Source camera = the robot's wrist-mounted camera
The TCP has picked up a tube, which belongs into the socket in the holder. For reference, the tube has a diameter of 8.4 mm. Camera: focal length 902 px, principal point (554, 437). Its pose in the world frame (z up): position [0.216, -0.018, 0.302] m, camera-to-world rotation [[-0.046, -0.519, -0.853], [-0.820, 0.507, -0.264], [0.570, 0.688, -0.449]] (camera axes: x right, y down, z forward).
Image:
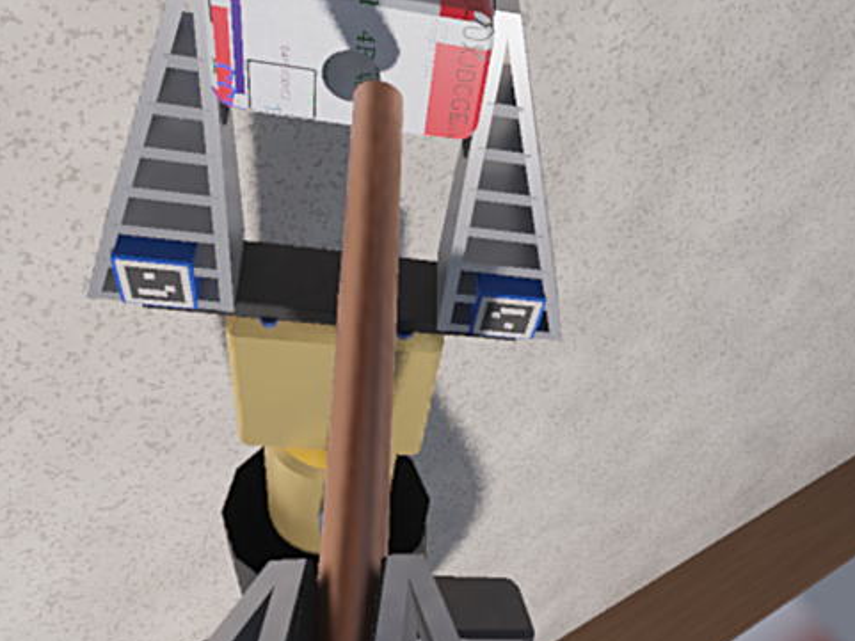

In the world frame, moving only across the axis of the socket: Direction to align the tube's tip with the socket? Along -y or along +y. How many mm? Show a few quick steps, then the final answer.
Move right ≈ -4.9 mm, along [-0.27, -0.83, 0.49]
Move to the far side ≈ 2.8 mm, along [-0.96, 0.26, -0.09]
y: -4.9 × -0.83 + 2.8 × 0.26 = 4.8 mm
Final answer: +y, 4.8 mm
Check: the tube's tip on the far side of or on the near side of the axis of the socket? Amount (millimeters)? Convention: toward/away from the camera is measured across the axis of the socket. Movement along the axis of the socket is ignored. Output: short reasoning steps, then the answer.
Leading end at (378, 100), socket at (351, 76)
Gap along the axis ≈ 9.6 mm
Pushed straight in, it lands at (380, 66)
Its miss has a component of 14.2 px to the near side
Scale that way ≈ 5.05 px/mm
Offset = 14.2 / 5.05 = 2.8 mm
Final answer: near side, 2.8 mm
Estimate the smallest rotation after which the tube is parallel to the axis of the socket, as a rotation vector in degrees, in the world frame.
[2, 6, -4]
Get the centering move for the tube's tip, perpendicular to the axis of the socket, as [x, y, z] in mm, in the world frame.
[-1.4, 4.8, -2.7]
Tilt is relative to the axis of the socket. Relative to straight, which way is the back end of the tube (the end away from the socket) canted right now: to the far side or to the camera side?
Far side
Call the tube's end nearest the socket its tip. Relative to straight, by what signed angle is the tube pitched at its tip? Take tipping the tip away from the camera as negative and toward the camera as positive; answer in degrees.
+7°
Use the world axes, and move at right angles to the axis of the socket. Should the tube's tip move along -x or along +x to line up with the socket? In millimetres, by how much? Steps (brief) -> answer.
Move right ≈ -4.9 mm, along [-0.27, -0.83, 0.49]
Move to the far side ≈ 2.8 mm, along [-0.96, 0.26, -0.09]
x: -4.9 × -0.27 + 2.8 × -0.96 = -1.4 mm
Final answer: -x, 1.4 mm
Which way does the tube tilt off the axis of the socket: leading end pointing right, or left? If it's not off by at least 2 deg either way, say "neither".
neither
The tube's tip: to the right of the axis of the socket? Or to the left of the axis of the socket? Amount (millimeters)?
right, 4.9 mm
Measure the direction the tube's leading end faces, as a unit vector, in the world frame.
[0.07, -0.53, -0.84]
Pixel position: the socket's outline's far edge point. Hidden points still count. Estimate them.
(350, 102)
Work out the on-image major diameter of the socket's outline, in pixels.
61 px
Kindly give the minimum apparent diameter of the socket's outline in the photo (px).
51 px
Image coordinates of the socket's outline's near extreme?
(352, 50)
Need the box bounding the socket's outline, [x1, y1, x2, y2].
[321, 49, 381, 102]
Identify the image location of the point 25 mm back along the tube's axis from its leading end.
(372, 214)
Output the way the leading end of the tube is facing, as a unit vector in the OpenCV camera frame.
[-0.05, -0.89, 0.46]
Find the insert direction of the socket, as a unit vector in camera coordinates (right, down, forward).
[-0.08, -0.82, 0.56]
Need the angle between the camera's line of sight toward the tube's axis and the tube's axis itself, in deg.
43 deg
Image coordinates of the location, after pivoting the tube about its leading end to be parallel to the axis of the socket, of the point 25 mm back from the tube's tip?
(374, 198)
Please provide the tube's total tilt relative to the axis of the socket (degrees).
7 deg
